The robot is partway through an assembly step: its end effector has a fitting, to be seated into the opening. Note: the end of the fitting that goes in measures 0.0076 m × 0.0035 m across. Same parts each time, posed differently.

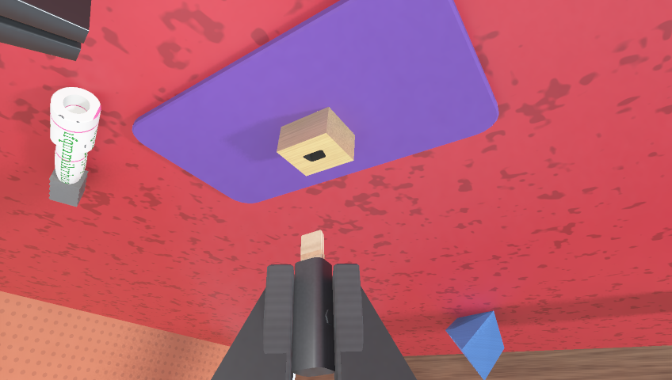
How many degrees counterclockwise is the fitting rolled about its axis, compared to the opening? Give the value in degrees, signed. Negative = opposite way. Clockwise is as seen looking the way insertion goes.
-5
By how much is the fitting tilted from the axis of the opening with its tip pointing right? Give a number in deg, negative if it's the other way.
-5
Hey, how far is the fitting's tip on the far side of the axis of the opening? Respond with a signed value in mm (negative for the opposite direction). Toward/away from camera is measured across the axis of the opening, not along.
2.4
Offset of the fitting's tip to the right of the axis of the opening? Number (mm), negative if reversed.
2.3
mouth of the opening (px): (315, 156)

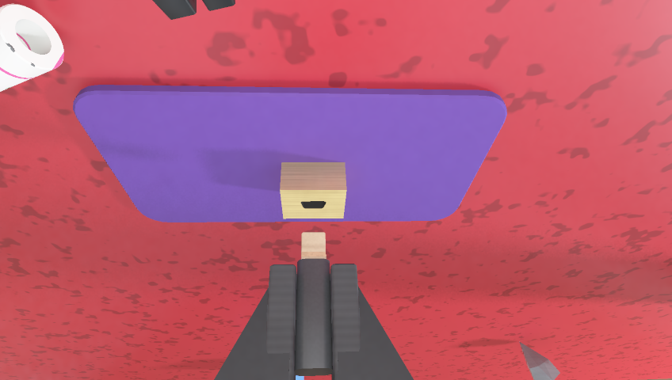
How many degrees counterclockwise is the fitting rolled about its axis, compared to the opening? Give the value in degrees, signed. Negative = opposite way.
0
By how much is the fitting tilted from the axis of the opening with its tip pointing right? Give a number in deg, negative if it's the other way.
0
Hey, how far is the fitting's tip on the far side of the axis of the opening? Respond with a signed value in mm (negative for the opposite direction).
0.0
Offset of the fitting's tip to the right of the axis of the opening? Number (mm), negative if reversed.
0.0
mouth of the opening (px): (313, 204)

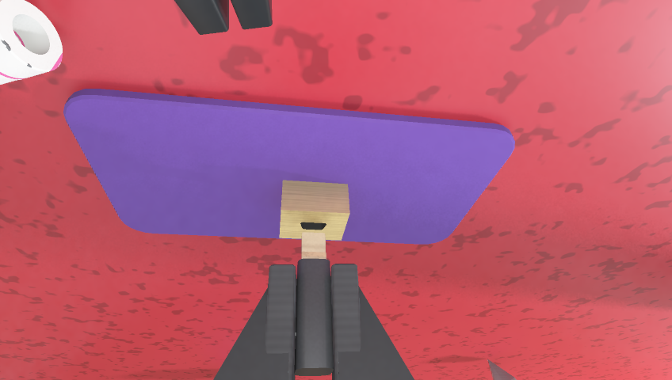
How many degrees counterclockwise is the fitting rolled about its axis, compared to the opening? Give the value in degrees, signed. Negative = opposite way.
0
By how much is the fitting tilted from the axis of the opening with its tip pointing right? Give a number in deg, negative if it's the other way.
0
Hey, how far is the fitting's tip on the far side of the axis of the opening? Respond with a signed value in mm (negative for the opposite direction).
-0.3
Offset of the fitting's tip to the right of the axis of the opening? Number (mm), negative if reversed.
0.0
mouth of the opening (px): (313, 226)

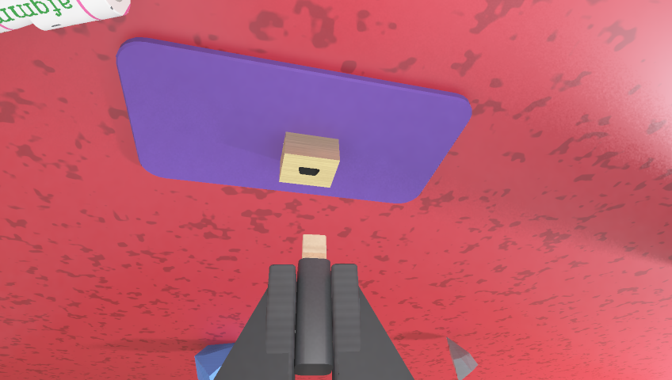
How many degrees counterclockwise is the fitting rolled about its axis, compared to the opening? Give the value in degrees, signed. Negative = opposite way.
6
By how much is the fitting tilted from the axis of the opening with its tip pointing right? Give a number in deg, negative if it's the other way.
1
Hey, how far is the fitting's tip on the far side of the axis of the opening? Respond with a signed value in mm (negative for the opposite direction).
-8.9
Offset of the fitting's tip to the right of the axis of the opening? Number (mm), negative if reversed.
1.9
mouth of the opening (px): (308, 171)

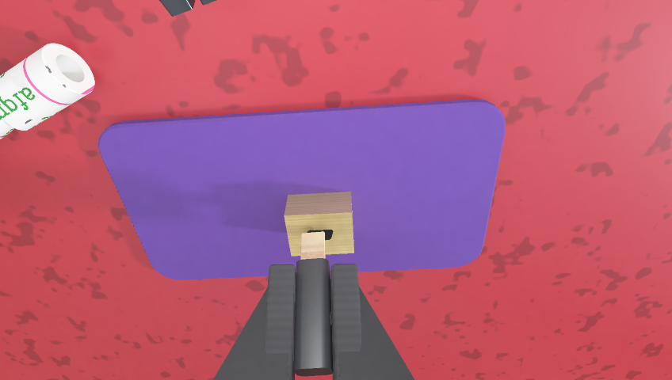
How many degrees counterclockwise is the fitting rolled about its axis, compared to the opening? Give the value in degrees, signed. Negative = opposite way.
2
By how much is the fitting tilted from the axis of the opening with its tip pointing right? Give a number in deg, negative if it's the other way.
-4
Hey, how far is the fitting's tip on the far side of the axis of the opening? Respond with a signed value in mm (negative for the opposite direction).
-1.2
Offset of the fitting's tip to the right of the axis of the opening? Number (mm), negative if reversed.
-2.2
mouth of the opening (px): (320, 235)

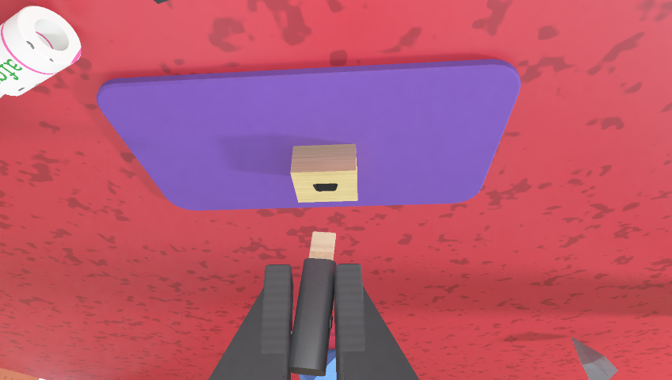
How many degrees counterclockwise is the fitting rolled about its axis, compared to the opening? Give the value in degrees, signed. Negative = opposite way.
0
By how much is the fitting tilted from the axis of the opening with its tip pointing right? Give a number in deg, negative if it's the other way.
5
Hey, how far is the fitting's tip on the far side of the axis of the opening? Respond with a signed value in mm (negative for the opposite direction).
2.6
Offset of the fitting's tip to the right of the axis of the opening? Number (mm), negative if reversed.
0.3
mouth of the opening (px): (325, 187)

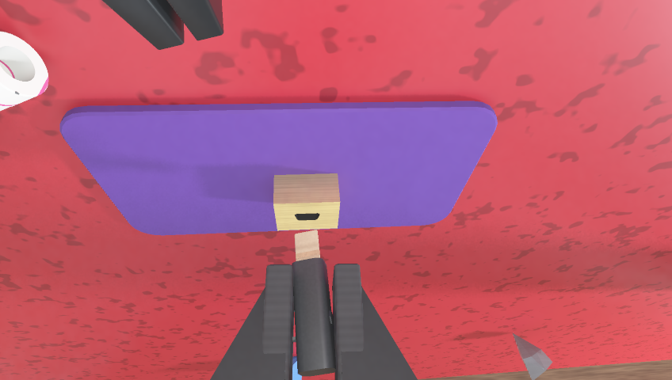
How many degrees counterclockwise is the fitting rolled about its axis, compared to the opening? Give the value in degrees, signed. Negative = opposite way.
14
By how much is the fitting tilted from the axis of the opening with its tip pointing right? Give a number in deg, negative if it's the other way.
-3
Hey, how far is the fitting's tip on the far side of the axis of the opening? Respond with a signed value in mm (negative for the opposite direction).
-3.4
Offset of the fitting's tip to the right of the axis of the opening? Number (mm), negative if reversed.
-0.3
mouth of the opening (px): (307, 216)

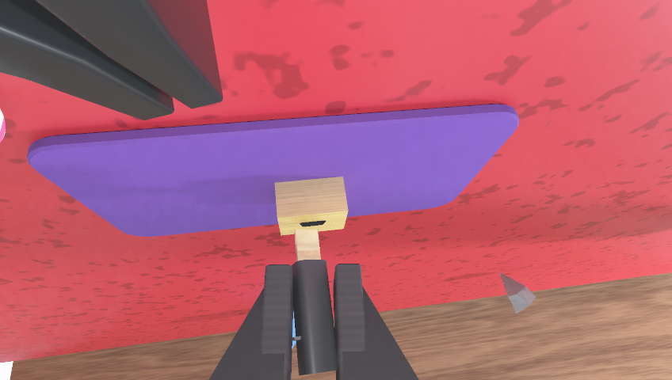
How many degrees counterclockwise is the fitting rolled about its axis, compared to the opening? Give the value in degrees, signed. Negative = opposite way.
-21
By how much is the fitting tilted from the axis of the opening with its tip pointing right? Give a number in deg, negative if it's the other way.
0
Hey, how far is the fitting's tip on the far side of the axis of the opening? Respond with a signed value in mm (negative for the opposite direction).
-1.0
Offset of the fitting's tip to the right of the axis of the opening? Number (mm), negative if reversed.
-2.8
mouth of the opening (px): (312, 223)
